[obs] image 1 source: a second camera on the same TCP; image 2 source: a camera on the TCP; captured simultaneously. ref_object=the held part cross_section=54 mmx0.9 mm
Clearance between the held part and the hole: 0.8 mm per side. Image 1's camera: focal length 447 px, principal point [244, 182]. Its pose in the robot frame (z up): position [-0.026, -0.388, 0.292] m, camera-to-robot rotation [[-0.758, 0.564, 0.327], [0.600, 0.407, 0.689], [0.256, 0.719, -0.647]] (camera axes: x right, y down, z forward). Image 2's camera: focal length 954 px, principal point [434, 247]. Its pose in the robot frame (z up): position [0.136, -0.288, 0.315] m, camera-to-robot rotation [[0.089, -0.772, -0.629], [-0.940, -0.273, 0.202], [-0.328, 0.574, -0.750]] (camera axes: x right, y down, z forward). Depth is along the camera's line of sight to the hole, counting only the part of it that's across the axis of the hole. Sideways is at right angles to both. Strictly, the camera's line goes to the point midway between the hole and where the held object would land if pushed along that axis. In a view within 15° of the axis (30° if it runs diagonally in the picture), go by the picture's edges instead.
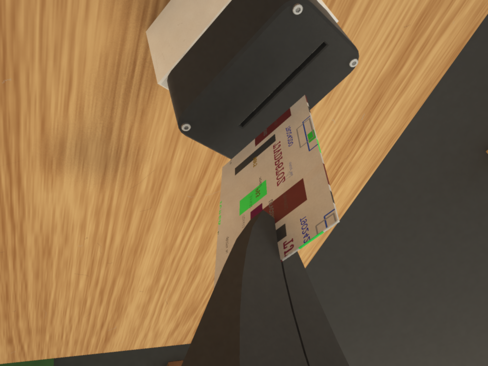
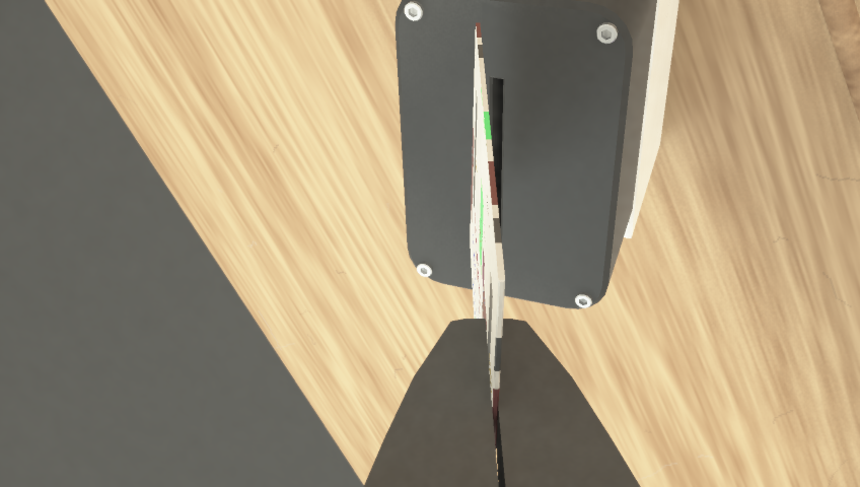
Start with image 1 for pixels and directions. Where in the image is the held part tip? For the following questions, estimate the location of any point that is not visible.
[262, 133]

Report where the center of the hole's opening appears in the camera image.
[281, 87]

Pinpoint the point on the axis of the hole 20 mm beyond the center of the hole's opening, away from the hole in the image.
[295, 114]

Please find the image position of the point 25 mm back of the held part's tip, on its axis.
[263, 162]

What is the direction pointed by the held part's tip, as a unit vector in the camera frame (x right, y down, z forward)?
[0.00, -0.58, 0.81]

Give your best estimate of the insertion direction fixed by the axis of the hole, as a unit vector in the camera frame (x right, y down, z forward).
[-0.26, -0.72, 0.65]

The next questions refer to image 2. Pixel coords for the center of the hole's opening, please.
[495, 183]

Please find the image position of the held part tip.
[474, 139]

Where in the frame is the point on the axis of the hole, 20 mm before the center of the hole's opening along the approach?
[471, 230]

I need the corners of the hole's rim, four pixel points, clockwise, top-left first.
[491, 78], [502, 80], [499, 275], [489, 273]

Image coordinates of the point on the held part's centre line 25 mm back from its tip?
[478, 200]

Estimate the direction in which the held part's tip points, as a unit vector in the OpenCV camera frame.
[0.00, -0.58, 0.81]

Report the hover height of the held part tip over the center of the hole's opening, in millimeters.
12.5 mm

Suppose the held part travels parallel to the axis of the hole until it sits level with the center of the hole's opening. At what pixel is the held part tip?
[490, 112]

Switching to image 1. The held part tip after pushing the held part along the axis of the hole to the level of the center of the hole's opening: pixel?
[254, 116]

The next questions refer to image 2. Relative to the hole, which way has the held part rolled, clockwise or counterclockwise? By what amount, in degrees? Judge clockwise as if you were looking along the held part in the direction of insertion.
clockwise, 1 degree

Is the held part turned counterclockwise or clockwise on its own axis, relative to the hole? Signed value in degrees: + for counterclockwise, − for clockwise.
-1

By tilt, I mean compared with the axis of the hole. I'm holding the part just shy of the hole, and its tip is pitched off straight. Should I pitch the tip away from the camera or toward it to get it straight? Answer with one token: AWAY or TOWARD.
TOWARD

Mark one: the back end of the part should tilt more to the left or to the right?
left

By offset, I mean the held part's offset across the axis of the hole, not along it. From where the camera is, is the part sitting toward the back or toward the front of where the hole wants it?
front

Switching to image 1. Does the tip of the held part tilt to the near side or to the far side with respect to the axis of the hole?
far side

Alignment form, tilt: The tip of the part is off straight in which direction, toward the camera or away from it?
The tip is off straight by 17° away from the camera.

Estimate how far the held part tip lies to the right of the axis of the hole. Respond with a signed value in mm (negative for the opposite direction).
-17.2

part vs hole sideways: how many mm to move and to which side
17.2 mm, right
